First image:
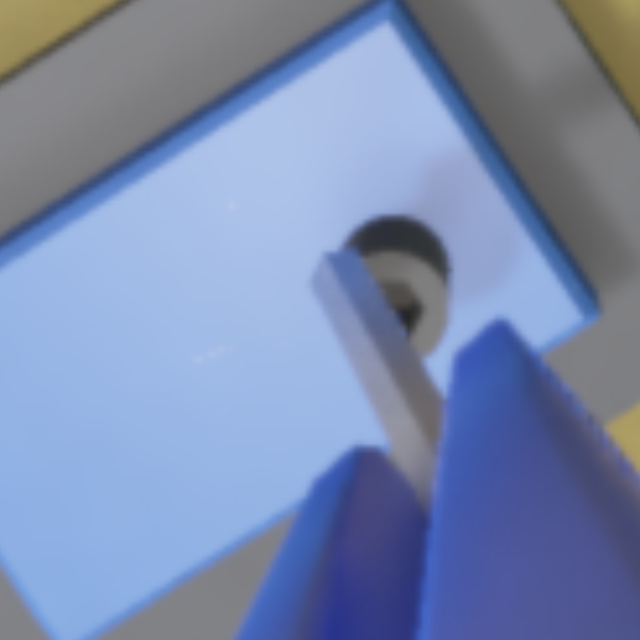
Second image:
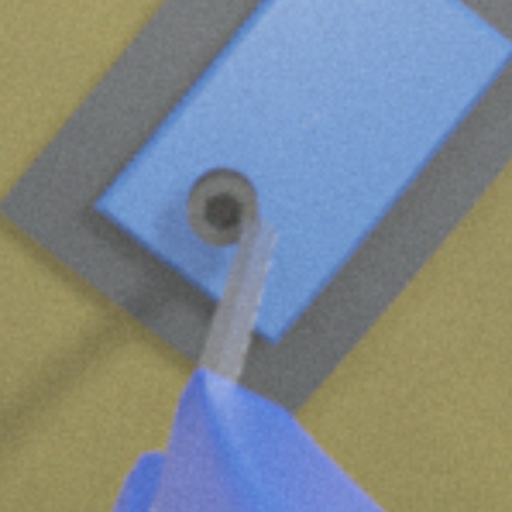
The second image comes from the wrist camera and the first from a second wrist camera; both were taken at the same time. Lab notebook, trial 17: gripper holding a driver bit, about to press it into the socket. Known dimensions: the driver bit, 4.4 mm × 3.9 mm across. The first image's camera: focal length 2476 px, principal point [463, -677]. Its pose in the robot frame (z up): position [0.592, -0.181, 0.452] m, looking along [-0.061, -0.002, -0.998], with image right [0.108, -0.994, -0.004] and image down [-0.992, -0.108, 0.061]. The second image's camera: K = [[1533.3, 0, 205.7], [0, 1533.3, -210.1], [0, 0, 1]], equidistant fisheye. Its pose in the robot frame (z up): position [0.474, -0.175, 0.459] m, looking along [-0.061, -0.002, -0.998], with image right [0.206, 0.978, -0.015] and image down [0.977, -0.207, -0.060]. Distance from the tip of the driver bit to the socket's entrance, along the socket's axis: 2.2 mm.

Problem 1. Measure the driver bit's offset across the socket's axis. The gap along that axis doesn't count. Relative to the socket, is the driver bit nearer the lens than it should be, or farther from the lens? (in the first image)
Nearer
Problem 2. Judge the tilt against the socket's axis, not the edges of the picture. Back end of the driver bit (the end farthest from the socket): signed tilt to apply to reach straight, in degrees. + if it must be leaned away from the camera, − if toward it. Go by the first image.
11°
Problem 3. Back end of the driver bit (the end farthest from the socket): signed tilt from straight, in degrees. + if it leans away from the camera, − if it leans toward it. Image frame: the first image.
-11°
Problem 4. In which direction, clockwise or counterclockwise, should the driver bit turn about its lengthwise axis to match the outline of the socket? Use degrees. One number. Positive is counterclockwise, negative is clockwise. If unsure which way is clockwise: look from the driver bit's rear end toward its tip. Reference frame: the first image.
+1
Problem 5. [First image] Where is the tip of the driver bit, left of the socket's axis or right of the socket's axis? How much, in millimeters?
Left, 3.8 mm
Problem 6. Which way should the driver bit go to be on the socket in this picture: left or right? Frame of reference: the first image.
right
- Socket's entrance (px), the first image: [390, 311]
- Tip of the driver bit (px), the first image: [339, 278]
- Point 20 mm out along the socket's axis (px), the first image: [379, 457]
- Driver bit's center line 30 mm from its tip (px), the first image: [417, 418]
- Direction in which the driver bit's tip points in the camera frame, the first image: [-0.20, 0.10, 0.97]
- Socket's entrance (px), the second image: [222, 212]
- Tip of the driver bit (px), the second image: [260, 233]
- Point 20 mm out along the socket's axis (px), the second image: [222, 252]
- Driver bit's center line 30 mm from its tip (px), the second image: [222, 361]
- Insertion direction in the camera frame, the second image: [0.02, 0.06, 1.00]
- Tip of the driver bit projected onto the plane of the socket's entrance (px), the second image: [259, 229]
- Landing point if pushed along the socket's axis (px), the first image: [341, 265]
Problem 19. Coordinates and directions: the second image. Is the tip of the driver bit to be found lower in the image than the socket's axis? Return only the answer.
Yes
